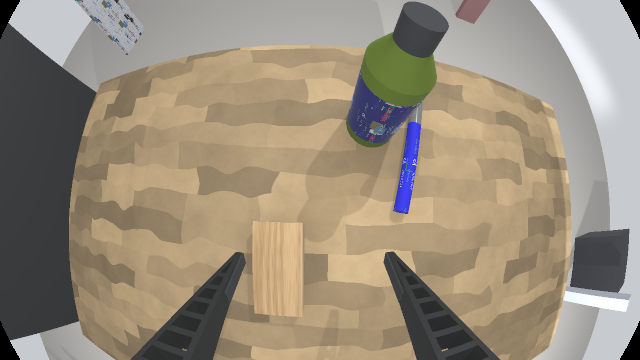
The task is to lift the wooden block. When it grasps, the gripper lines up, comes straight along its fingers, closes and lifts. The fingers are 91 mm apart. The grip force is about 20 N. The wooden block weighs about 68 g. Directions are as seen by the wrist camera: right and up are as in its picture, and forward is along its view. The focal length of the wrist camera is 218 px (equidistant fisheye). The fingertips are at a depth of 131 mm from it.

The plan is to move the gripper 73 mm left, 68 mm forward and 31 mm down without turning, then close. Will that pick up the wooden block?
No.

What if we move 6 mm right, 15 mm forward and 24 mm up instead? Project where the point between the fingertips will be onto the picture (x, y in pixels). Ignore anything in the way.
(322, 219)

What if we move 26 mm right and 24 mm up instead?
(356, 223)

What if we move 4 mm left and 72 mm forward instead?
(311, 233)
